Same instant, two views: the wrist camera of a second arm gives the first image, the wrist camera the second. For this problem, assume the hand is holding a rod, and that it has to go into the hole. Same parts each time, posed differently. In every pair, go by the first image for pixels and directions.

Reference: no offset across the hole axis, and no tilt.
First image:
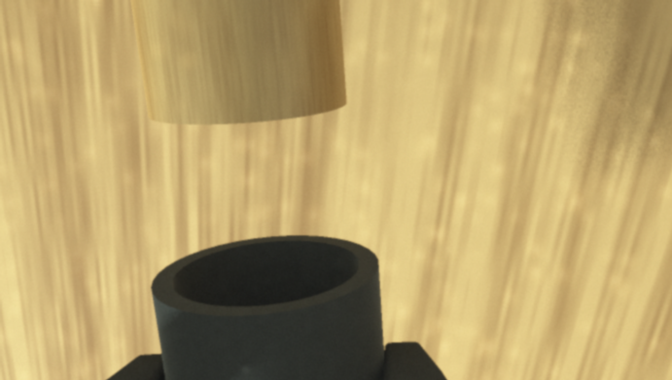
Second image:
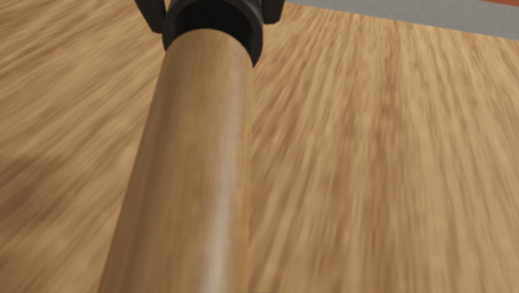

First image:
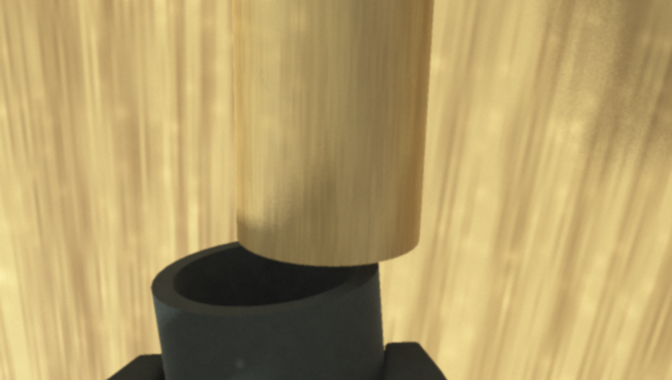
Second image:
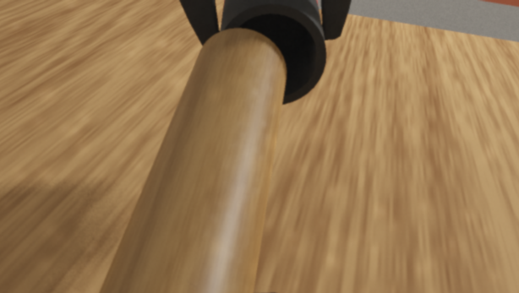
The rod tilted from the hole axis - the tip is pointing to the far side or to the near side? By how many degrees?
far side, 1°
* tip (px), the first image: (329, 234)
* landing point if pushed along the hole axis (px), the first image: (331, 263)
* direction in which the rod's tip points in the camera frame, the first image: [-0.05, 0.95, 0.31]

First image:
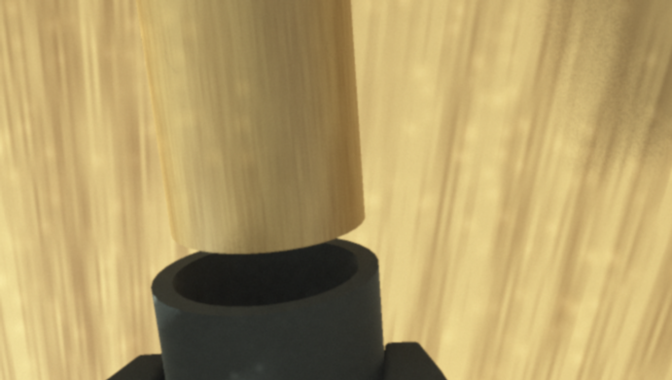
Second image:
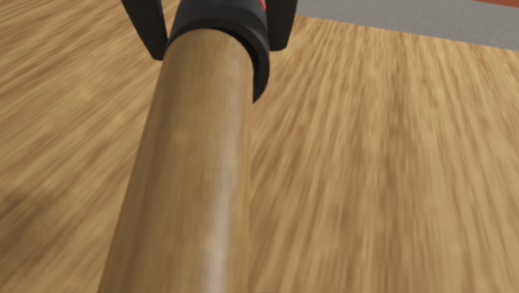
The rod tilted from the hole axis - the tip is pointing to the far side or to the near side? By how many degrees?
0°
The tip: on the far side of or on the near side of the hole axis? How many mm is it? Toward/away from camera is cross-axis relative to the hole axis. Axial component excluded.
near side, 3.8 mm
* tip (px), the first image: (270, 221)
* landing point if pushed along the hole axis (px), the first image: (276, 276)
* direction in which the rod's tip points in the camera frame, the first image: [0.04, 0.95, 0.31]

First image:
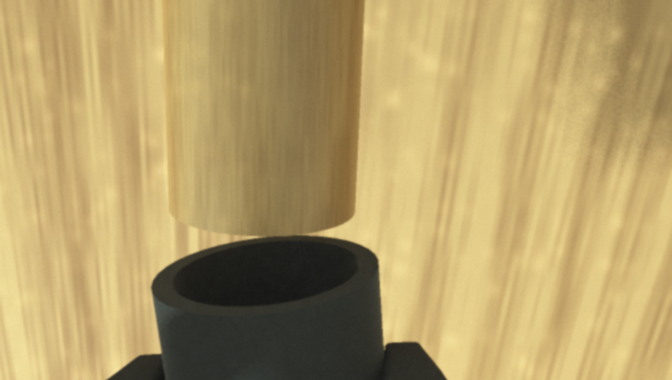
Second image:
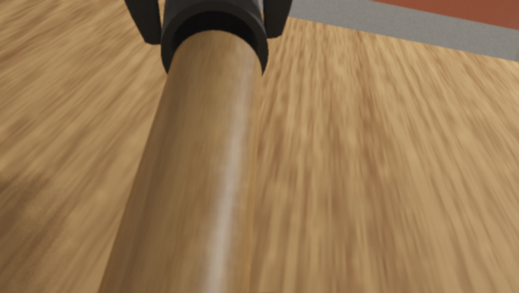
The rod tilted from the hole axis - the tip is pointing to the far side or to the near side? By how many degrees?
far side, 2°
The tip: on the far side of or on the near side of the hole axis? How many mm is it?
far side, 2.5 mm
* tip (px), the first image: (264, 207)
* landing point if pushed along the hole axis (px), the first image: (270, 264)
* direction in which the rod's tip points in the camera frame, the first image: [-0.07, 0.95, 0.31]

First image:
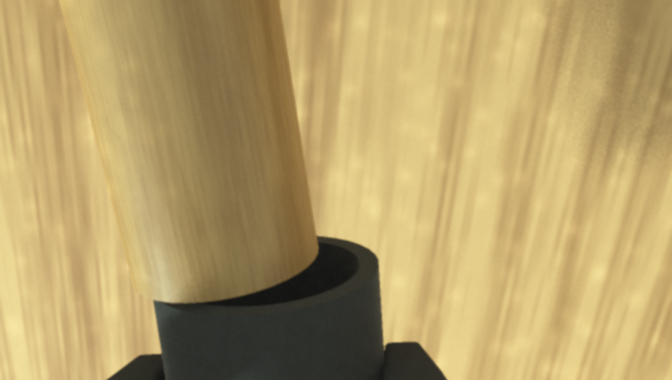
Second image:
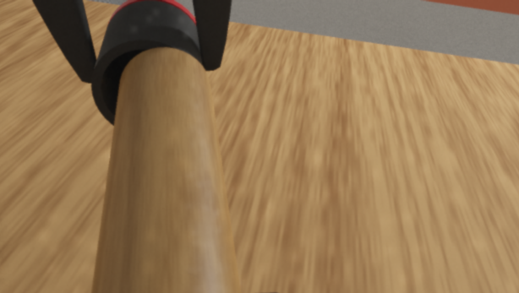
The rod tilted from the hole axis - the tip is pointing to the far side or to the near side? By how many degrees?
far side, 2°
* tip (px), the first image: (227, 261)
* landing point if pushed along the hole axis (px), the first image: (228, 273)
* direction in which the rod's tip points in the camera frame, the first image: [0.10, 0.93, 0.35]

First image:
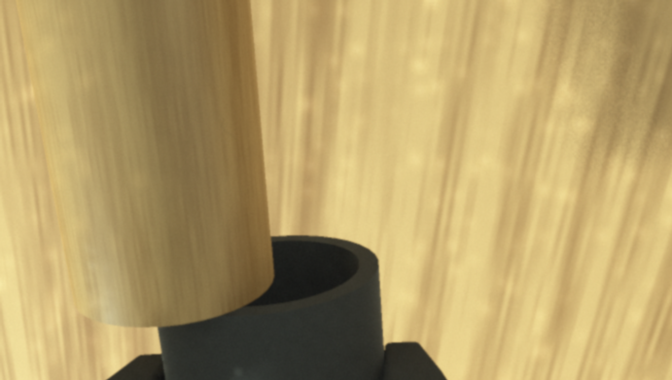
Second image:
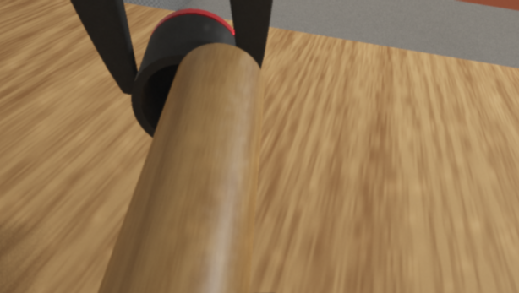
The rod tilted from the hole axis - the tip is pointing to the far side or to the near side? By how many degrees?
far side, 3°
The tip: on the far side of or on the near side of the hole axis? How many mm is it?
near side, 3.0 mm
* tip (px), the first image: (177, 282)
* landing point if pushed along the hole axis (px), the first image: (178, 288)
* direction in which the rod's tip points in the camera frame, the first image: [0.01, 0.94, 0.35]
